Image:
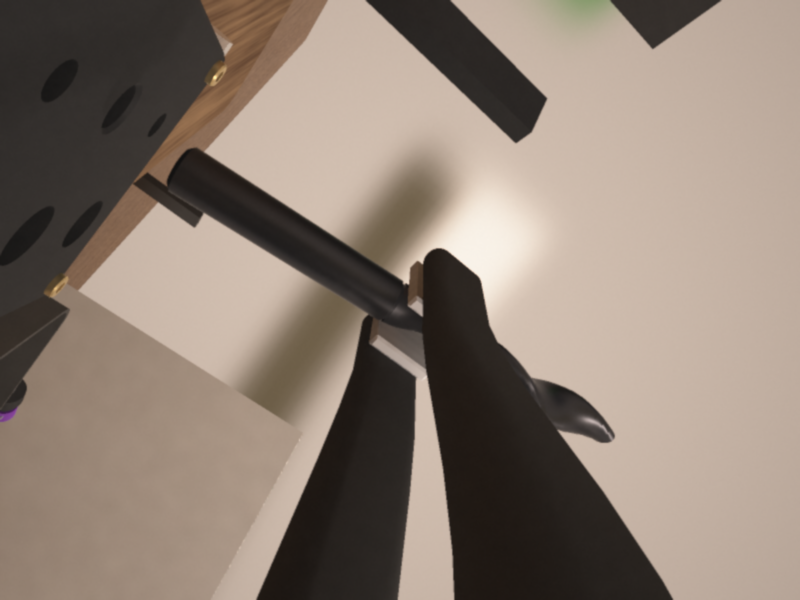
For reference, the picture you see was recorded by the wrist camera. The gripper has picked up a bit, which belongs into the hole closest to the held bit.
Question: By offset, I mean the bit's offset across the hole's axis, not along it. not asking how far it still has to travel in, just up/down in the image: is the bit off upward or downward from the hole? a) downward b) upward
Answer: a

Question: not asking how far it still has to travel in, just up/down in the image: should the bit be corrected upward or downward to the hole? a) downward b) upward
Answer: b

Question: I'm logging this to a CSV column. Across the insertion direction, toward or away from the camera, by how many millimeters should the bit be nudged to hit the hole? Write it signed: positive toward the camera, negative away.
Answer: -4.4

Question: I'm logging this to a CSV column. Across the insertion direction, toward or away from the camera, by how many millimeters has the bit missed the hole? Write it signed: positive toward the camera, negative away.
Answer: 4.4

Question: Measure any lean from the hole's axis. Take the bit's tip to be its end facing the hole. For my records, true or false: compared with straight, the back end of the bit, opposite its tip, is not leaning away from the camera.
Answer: True

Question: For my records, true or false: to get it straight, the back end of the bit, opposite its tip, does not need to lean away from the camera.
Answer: False

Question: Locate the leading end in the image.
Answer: (178, 166)

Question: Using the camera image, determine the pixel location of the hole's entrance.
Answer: (122, 109)

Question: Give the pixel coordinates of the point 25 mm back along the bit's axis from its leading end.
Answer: (309, 249)

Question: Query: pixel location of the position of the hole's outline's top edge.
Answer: (138, 88)

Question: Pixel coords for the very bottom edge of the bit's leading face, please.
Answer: (167, 184)

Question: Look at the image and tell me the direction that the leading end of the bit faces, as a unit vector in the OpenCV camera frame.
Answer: [-0.82, -0.52, -0.25]

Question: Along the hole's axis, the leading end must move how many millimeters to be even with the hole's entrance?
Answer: 12.7 mm

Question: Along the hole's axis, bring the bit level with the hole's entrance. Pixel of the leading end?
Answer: (107, 114)

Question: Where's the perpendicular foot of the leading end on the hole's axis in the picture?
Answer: (188, 159)
